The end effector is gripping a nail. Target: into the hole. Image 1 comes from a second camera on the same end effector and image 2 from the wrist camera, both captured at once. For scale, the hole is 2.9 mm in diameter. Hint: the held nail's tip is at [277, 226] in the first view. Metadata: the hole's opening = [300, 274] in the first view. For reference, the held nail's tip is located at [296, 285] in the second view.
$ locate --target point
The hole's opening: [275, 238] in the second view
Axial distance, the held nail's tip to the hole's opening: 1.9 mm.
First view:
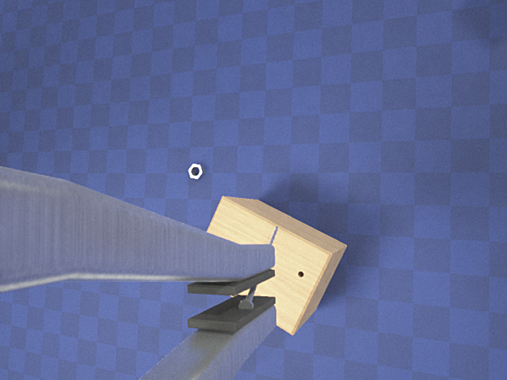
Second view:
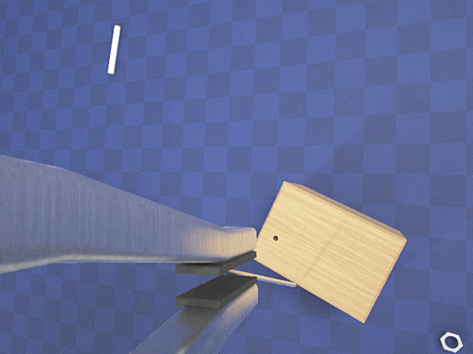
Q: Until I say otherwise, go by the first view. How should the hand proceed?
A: Tilt the nail's tail end 18° up in the image and 5° farther from the camera, pivoting on its tip. Shift the nail 25 mm down in the image and 3 mm closer to the camera. Then push it straight in.
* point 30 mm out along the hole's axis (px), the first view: [283, 284]
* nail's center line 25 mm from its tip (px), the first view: [270, 243]
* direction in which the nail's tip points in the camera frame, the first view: [0.18, -0.20, 0.96]
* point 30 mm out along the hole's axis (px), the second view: [258, 244]
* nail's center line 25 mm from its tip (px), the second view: [276, 281]
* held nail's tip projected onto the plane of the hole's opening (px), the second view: [297, 284]
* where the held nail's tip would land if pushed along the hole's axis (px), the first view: [278, 226]
